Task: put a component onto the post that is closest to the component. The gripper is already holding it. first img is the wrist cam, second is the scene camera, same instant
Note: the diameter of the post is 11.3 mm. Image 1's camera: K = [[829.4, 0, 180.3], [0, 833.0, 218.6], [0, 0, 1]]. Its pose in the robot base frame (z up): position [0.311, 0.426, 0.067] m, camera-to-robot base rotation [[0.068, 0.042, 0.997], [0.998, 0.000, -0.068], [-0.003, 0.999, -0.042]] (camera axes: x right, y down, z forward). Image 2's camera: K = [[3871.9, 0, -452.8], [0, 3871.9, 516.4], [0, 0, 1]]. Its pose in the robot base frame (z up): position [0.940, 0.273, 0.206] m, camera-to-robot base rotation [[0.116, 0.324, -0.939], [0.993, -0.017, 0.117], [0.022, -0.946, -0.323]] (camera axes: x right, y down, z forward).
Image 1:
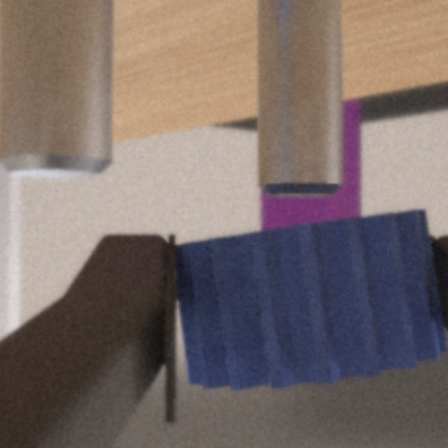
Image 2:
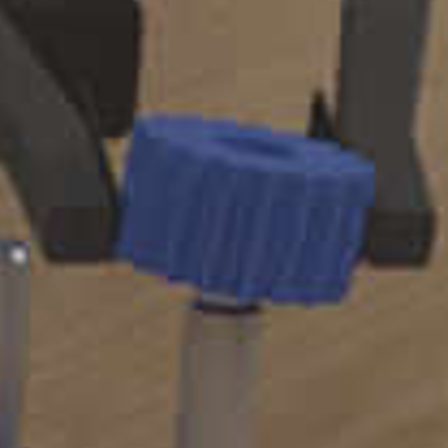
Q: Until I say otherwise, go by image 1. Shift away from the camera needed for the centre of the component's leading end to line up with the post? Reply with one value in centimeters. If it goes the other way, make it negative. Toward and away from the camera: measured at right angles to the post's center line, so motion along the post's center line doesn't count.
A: -0.17
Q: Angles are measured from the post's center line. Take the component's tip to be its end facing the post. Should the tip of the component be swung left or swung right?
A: It should be swung right.
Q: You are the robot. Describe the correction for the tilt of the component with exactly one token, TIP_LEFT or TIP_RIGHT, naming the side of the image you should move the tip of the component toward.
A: TIP_RIGHT
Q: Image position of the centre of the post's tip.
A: [300, 195]
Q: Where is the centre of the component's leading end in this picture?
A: [294, 228]
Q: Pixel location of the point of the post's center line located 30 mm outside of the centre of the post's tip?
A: [300, 423]
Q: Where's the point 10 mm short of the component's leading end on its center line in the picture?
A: [305, 301]
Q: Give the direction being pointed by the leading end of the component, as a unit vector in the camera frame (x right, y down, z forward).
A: [-0.14, -0.99, 0.05]
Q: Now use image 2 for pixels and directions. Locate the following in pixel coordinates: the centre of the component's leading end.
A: [227, 271]
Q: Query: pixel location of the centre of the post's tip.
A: [225, 296]
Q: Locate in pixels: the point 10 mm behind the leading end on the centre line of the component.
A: [242, 203]
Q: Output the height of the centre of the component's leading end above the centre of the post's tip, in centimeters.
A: 0.43
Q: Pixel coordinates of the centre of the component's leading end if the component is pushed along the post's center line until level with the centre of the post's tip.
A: [225, 300]
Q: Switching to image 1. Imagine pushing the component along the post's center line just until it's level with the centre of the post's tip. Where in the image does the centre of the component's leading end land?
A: [294, 196]
